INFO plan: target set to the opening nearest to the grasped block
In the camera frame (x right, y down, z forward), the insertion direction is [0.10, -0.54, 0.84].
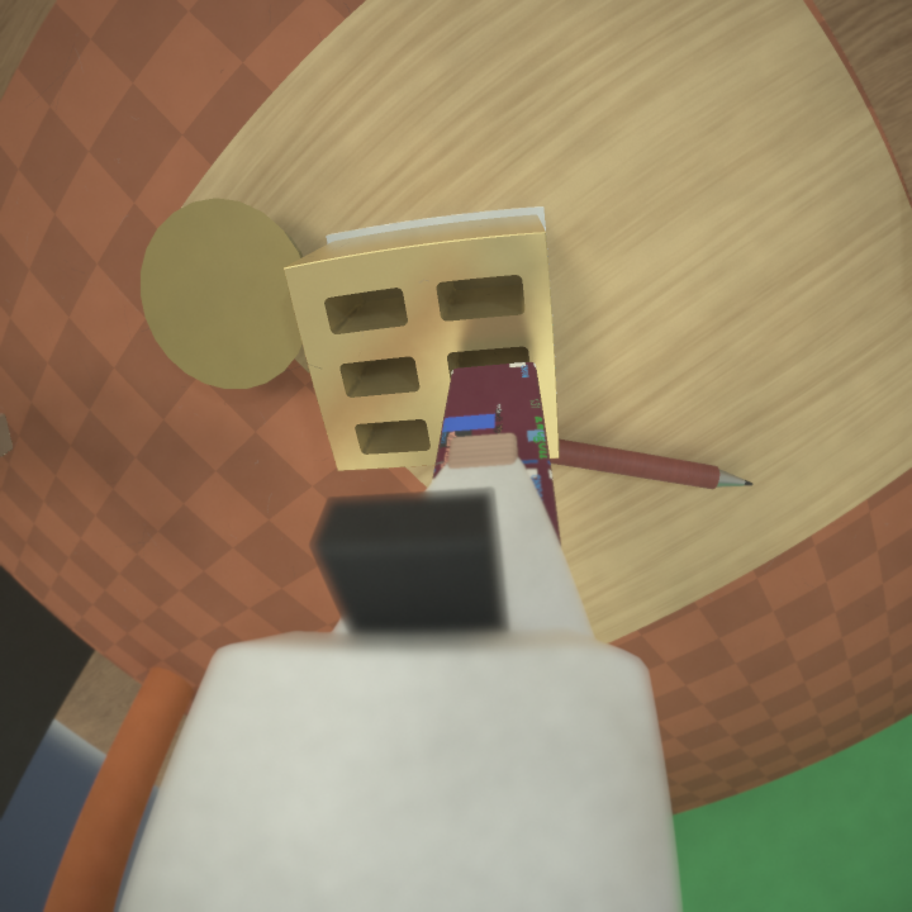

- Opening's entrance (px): (489, 367)
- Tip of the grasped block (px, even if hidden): (495, 381)
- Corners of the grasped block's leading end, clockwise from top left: (453, 369), (533, 362), (535, 393), (458, 400)
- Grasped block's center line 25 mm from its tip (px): (494, 422)
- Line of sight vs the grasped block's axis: 26 degrees
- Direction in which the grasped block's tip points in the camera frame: [0.07, -0.56, 0.82]
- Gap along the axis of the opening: 11.4 mm
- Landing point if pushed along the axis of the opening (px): (496, 367)
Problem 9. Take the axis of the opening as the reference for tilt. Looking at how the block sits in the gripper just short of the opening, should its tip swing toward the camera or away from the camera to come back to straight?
Its tip should swing 2° away from the camera.
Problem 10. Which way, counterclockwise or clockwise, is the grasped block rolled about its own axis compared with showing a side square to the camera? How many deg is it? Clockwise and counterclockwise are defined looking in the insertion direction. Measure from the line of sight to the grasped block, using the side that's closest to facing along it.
Counterclockwise, 6 degrees
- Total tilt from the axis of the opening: 2 degrees
